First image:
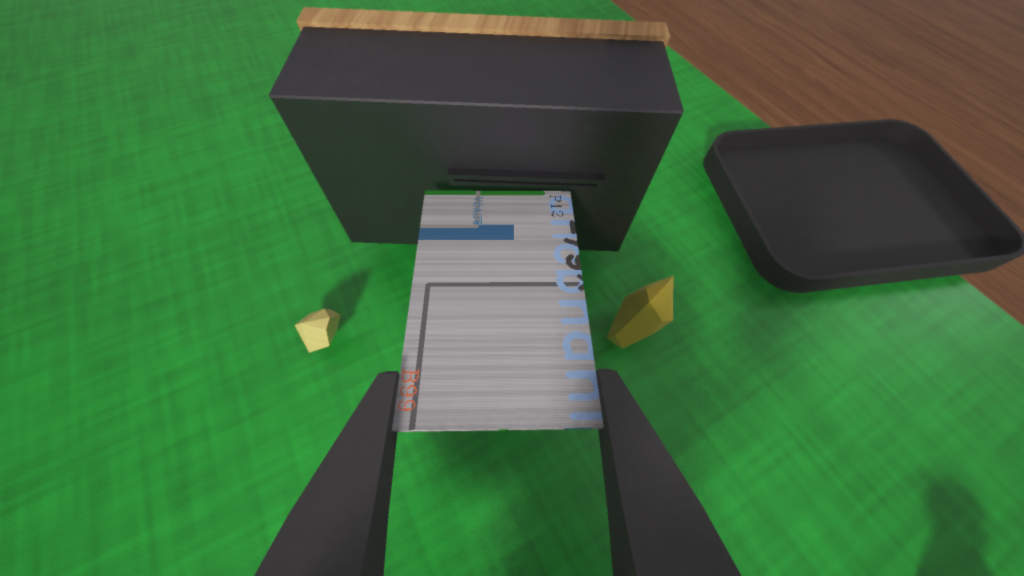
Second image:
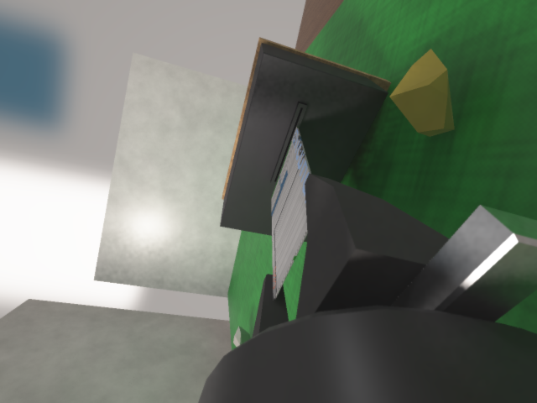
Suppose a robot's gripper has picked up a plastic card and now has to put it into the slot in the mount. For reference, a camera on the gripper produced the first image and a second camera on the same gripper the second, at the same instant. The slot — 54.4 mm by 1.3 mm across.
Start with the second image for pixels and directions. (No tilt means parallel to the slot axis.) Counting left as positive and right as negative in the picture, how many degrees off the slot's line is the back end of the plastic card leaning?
2°
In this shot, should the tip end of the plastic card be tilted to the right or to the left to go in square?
It should be tilted to the left.
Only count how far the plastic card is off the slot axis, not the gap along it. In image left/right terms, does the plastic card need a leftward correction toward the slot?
No
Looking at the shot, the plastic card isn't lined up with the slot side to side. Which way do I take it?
Right
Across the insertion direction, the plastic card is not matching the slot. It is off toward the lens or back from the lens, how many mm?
Back from the lens, 9 mm.
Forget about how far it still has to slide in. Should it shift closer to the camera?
Yes
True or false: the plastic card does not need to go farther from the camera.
True
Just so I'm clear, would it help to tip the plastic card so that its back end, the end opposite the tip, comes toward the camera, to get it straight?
No
